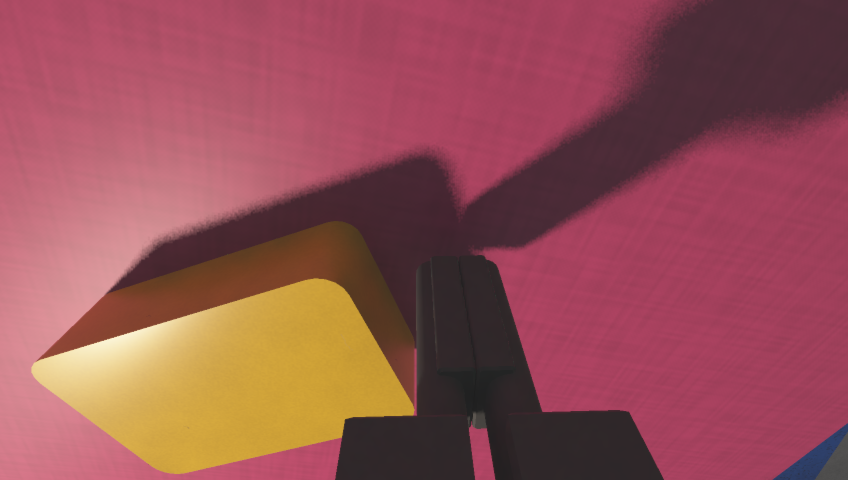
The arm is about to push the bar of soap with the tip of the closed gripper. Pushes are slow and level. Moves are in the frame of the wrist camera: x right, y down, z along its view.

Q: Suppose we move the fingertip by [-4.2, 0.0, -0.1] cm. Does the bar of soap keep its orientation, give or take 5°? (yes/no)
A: no

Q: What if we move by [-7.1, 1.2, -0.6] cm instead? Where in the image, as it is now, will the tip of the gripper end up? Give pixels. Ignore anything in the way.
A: [188, 330]

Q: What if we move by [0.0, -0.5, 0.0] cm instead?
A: [457, 263]
